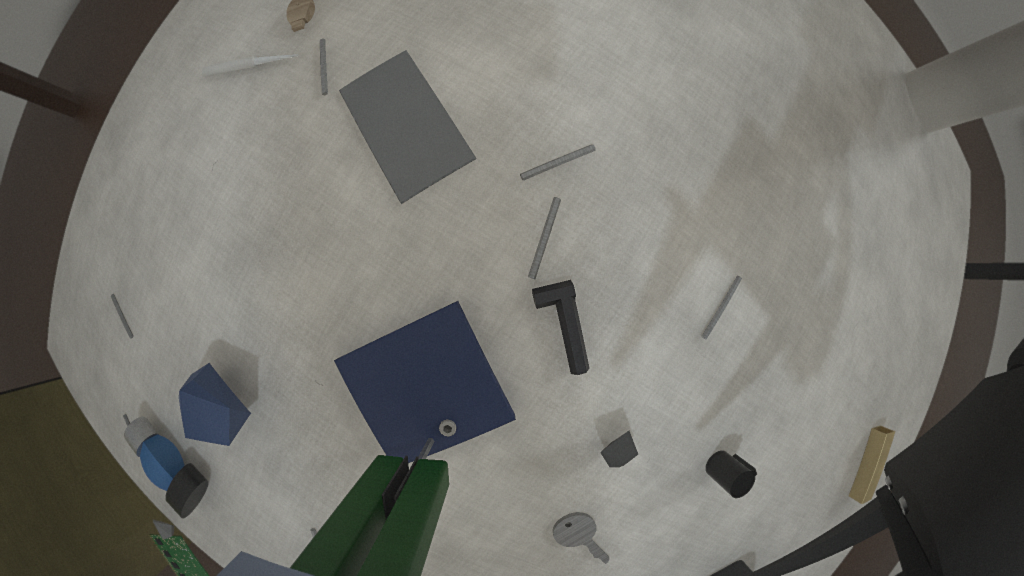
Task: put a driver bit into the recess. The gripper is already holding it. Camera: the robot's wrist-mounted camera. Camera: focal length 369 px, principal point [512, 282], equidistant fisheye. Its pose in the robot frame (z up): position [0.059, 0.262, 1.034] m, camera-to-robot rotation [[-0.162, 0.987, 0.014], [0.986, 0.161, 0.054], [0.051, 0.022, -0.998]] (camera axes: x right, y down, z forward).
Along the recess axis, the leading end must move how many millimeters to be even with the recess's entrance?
0.2 mm

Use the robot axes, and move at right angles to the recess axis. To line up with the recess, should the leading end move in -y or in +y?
+y

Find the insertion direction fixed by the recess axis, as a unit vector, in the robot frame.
[0.00, 0.00, -1.00]

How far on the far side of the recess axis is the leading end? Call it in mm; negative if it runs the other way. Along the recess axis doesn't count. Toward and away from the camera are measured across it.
9.2

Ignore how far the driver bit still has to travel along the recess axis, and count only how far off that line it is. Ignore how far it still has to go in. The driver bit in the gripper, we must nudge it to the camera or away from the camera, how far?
To the camera, 9.2 mm.

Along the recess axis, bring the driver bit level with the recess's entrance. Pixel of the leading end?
[430, 440]

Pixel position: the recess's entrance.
[447, 429]

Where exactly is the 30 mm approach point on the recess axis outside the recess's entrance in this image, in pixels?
[439, 458]

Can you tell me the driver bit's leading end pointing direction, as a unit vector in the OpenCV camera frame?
[0.00, 0.00, 1.00]

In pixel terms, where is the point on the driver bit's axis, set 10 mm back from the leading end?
[426, 449]

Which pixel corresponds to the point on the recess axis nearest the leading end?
[447, 429]

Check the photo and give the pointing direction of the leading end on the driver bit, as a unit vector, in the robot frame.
[0.01, 0.05, -1.00]

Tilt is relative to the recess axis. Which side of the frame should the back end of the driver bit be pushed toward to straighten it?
Right

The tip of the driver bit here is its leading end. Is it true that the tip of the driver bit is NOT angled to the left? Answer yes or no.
yes

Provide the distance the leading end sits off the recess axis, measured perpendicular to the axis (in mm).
10.9
